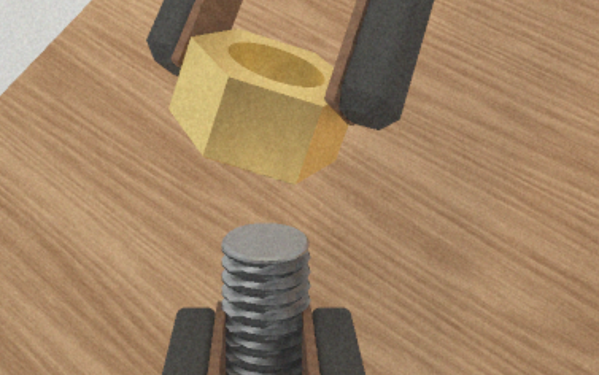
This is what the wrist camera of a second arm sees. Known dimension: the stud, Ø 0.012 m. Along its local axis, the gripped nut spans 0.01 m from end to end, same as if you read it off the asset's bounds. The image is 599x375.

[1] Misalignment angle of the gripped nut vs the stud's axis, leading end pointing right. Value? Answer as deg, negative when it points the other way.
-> -18
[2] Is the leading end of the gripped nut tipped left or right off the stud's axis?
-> left
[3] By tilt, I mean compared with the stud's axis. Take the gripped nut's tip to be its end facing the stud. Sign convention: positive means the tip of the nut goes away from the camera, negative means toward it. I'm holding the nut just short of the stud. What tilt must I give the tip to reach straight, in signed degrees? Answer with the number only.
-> -9
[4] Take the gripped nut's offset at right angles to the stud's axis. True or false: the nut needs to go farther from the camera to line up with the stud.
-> True
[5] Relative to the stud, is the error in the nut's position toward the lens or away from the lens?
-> Toward the lens
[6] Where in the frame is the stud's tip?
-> [265, 239]
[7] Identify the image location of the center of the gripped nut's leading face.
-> [251, 136]
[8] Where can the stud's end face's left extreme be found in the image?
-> [222, 239]
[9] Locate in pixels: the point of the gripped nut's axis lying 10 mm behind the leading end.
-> [276, 65]
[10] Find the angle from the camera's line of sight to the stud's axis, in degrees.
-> 67°
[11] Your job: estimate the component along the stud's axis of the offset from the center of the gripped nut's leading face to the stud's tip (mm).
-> 14.6 mm
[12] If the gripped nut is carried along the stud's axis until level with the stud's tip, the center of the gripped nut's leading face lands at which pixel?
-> [251, 250]
